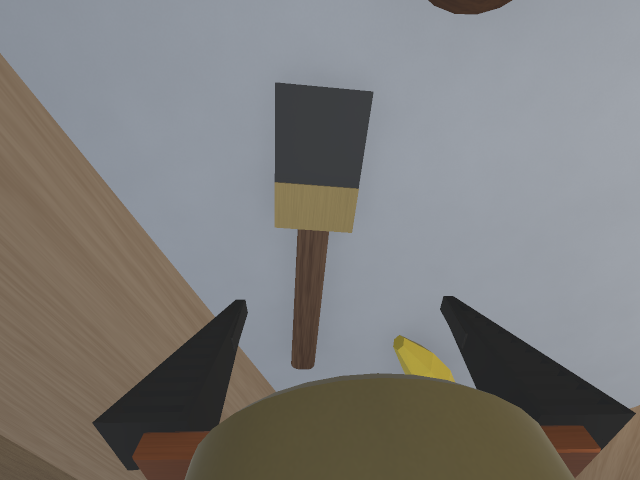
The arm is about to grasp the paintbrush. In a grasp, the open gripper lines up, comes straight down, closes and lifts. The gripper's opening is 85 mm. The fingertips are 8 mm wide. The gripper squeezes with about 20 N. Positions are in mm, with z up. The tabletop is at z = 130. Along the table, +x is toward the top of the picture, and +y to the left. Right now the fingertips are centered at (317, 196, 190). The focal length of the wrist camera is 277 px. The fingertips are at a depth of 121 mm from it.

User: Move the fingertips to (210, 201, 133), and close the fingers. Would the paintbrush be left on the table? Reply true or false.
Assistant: false

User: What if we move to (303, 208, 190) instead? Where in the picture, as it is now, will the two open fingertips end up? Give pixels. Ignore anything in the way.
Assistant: (224, 329) and (408, 326)

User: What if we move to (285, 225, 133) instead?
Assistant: (228, 283) and (354, 281)
